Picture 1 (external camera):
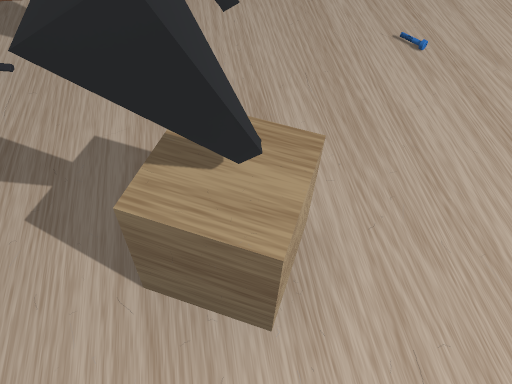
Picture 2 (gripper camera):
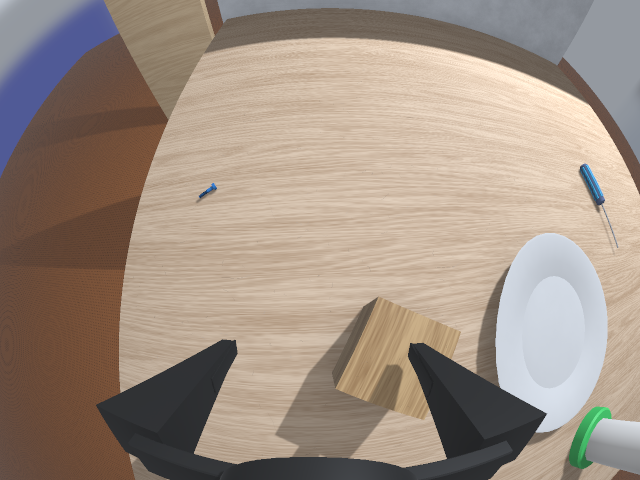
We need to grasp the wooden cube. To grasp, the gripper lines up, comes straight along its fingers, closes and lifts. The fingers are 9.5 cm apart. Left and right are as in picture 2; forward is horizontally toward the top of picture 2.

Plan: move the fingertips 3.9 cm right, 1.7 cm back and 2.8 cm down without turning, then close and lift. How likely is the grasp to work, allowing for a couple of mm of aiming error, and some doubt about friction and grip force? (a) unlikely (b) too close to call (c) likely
c

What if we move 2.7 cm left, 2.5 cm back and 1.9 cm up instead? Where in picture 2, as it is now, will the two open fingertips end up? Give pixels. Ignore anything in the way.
(177, 388) and (366, 407)

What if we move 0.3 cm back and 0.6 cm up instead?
(232, 352) and (412, 355)

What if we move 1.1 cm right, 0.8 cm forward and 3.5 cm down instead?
(269, 333) and (407, 334)

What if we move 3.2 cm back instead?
(236, 400) and (408, 403)
